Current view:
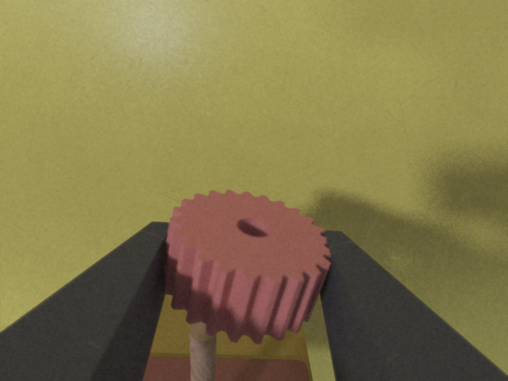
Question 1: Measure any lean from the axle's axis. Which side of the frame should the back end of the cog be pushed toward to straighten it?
Left

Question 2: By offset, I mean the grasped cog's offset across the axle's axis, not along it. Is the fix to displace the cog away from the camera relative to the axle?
Yes

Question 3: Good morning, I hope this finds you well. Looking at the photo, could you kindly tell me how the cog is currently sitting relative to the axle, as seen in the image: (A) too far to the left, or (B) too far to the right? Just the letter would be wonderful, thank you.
B

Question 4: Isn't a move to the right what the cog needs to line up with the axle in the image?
No

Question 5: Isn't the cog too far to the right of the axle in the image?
Yes
